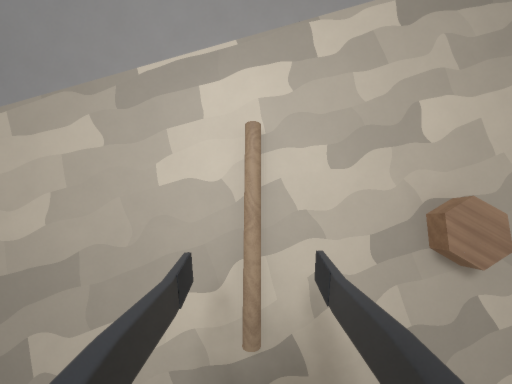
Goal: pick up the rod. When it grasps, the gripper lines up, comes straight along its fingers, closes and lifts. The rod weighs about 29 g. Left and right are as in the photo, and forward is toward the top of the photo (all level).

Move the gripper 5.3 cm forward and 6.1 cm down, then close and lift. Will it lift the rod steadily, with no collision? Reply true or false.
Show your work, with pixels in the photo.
Open fingertips: (212, 197) and (294, 197)
Their height above the table: 1.4 cm
Way in: clear.
The fingers overlap it by 0.7 cm from their tips.
Width at the pads: 1.5 cm
Once gripped, the pads press on it about 15° from head-on.
Weight: about 29 g
Center of mass: (252, 227)
The pads can hold that.
Answer: true

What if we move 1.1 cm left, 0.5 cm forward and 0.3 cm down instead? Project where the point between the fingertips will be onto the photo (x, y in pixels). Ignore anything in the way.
(237, 257)

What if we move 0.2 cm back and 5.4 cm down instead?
(253, 256)

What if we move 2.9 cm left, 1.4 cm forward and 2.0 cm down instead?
(216, 241)

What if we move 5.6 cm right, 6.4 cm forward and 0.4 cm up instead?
(335, 170)
